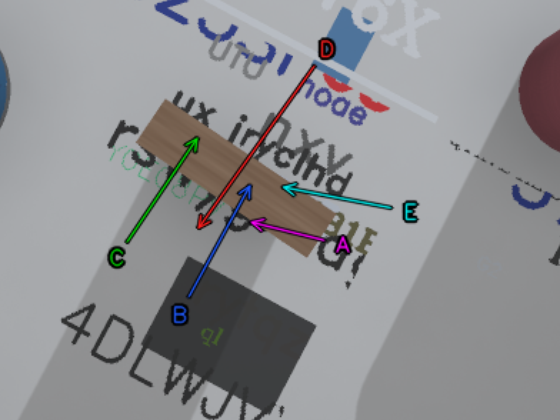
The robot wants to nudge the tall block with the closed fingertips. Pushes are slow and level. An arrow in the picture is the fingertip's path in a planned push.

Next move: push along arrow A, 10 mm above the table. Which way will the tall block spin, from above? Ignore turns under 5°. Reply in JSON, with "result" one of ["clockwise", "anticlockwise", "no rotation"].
{"result": "clockwise"}
